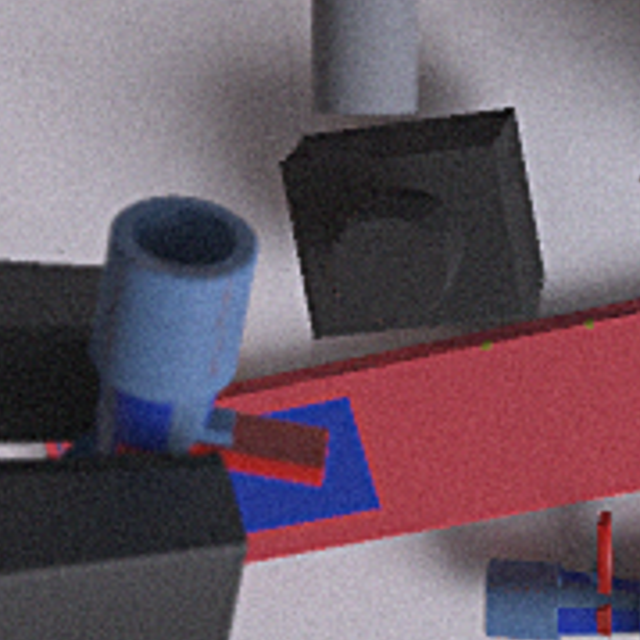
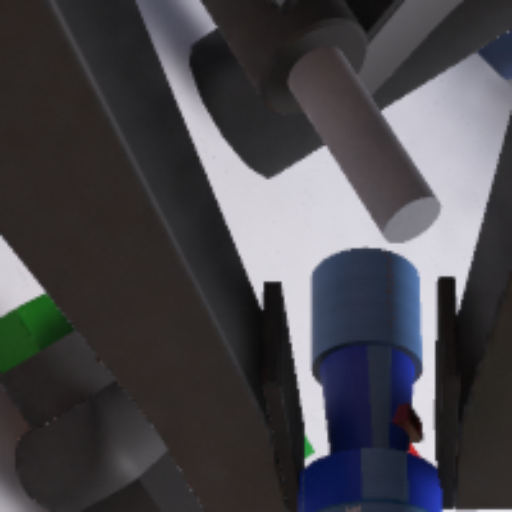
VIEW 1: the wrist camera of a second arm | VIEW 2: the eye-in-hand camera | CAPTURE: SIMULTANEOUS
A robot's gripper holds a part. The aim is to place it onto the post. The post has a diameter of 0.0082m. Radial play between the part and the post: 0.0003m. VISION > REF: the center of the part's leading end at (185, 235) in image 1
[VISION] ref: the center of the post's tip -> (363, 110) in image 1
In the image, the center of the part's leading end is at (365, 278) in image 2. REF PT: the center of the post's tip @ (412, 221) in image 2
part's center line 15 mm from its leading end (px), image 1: (158, 385)
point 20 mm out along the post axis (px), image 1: (363, 373)
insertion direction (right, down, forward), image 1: [0.00, -1.00, 0.05]
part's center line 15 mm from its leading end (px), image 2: (367, 395)
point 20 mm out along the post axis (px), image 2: (493, 346)
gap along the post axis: 10.6 mm
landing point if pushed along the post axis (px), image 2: (321, 207)
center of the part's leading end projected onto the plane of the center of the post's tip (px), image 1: (185, 104)
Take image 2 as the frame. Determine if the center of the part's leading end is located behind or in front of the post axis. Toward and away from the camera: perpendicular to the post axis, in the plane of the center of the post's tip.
in front
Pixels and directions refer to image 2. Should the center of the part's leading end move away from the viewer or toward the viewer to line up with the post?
away
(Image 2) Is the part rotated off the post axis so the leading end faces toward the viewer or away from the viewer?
away
